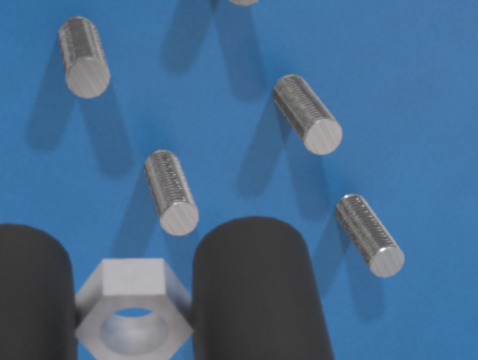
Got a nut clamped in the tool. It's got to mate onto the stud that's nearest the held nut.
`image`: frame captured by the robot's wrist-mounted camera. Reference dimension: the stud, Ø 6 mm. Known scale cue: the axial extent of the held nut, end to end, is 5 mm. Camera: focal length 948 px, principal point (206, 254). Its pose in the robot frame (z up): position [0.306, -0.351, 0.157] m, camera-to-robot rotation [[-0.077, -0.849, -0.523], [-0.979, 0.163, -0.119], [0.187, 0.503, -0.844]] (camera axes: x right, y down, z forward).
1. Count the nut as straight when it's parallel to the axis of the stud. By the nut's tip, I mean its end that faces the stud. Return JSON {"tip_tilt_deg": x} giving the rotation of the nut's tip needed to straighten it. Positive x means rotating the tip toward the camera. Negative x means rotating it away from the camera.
{"tip_tilt_deg": -10}

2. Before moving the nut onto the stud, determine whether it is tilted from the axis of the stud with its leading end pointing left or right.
right

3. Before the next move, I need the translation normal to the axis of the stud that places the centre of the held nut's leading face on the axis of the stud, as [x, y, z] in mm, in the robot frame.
[4.9, -0.2, 0.0]

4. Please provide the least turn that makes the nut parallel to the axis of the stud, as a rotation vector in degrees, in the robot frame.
[7, 10, 0]

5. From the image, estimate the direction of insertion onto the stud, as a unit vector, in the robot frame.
[0.00, 0.00, -1.00]

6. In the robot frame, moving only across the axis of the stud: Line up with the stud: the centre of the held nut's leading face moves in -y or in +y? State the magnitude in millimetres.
-y, 0.2 mm

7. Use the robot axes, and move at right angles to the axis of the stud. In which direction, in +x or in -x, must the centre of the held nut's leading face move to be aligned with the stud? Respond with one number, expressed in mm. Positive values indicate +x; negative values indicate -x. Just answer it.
4.9

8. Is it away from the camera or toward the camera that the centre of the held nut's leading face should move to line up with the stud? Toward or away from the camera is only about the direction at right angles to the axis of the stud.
toward

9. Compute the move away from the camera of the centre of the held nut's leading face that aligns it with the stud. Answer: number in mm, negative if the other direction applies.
-4.9
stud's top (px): (88, 78)
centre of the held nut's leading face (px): (132, 293)
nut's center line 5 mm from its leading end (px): (133, 331)
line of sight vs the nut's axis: 44°
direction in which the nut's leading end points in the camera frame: [-0.08, -0.66, 0.74]
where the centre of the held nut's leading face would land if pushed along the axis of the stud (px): (91, 112)
